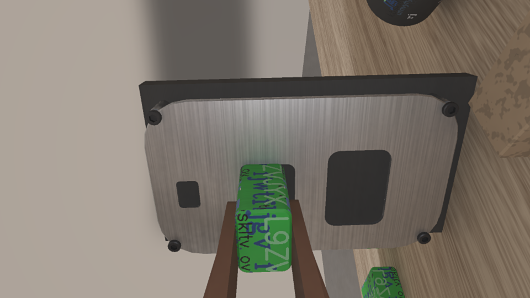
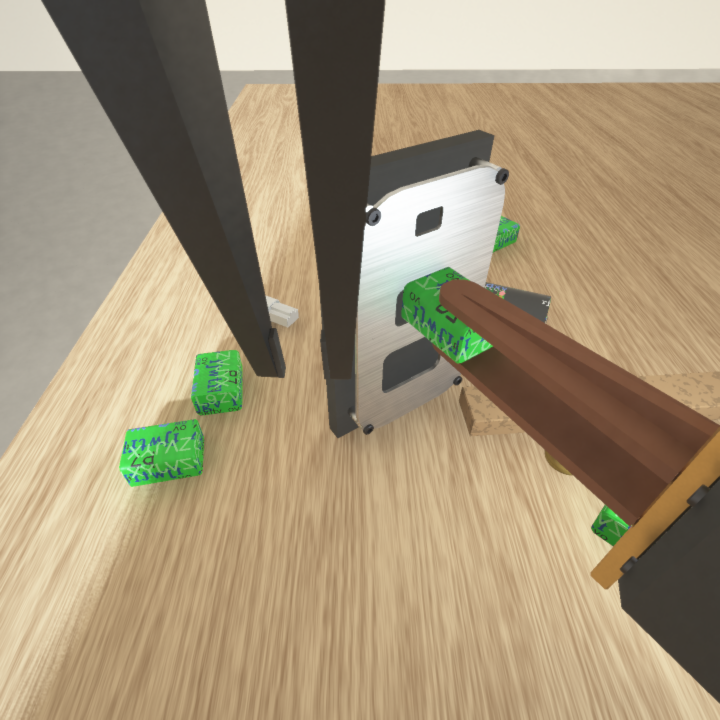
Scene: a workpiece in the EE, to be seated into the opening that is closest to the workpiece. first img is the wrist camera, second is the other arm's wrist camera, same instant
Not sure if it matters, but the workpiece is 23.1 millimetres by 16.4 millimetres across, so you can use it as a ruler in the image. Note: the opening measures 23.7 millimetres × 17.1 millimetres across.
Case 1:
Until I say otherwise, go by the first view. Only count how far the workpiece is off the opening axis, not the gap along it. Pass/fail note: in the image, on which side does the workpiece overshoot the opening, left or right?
Left
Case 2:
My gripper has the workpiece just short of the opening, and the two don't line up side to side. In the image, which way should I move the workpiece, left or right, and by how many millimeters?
Right, 3.9 mm
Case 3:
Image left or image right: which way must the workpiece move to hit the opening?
Image right
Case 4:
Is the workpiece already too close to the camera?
Yes
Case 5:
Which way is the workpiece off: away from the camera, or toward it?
toward
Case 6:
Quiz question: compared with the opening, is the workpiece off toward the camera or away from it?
Toward it
